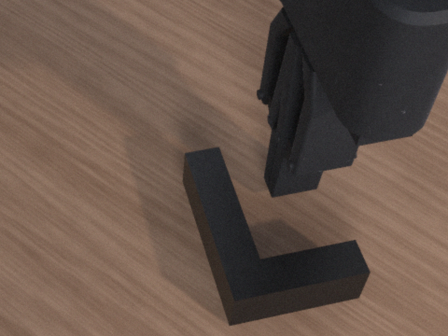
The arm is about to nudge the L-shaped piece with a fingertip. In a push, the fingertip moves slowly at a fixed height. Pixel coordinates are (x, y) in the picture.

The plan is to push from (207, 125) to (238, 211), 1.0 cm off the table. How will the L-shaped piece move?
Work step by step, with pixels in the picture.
In the picture, it goes mostly down.
The center of mass is at (254, 248).
The push's line passes through the center of mass.
Pushing down, through the center of mass, slides it with almost no turn.
Answer: It slides along with almost no turn.
